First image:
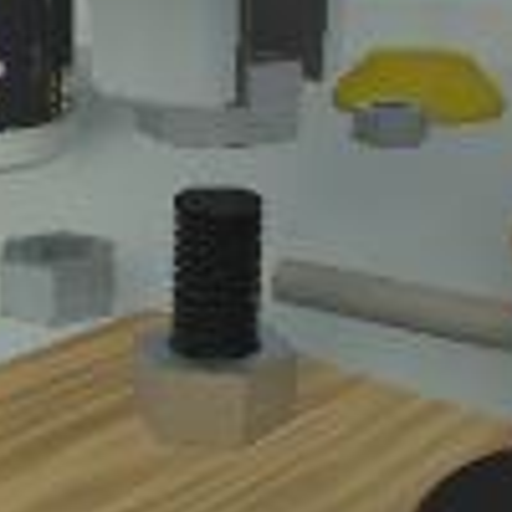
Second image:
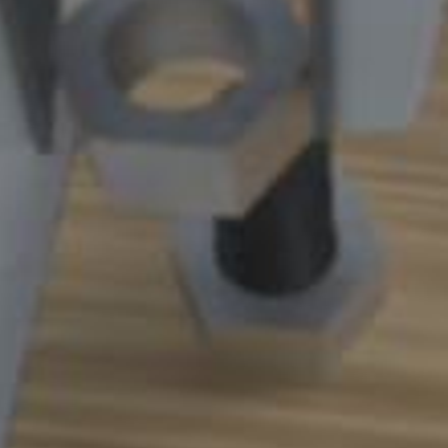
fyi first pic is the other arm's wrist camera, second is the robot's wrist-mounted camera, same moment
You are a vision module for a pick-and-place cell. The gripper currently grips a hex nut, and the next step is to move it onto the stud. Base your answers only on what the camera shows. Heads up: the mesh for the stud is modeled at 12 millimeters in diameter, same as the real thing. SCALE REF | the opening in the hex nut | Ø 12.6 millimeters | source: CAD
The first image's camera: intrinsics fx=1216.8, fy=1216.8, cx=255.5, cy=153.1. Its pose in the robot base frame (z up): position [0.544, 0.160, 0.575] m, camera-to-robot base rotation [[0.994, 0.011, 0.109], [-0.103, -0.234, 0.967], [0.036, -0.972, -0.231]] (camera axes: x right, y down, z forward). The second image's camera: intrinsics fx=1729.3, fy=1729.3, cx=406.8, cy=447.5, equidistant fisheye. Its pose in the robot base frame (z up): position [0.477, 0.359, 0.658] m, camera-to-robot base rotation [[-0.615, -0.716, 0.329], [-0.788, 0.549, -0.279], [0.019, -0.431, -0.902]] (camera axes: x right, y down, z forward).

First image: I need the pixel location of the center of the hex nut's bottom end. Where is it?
(216, 133)
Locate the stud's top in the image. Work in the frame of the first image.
(219, 196)
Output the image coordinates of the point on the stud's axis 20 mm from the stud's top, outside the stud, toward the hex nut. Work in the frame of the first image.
(223, 42)
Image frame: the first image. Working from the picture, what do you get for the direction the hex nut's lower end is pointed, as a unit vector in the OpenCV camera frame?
[-0.03, 0.98, 0.20]
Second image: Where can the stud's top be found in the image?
(265, 122)
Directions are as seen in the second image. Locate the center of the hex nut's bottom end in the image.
(192, 118)
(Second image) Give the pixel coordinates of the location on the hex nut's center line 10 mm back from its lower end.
(178, 47)
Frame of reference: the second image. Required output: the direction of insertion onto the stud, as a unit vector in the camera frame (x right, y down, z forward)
[-0.02, 0.43, 0.90]
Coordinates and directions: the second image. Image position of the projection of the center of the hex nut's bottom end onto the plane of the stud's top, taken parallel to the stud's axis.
(199, 163)
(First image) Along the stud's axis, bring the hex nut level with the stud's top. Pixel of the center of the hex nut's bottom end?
(214, 182)
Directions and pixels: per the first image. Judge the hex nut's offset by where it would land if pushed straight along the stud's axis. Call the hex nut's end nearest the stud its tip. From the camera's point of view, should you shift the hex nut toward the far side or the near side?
The near side
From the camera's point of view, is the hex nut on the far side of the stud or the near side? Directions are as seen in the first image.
The far side
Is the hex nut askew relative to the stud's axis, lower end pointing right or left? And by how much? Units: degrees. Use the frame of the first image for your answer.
1° right
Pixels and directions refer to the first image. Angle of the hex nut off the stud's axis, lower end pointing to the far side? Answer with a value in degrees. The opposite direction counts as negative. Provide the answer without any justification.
-2
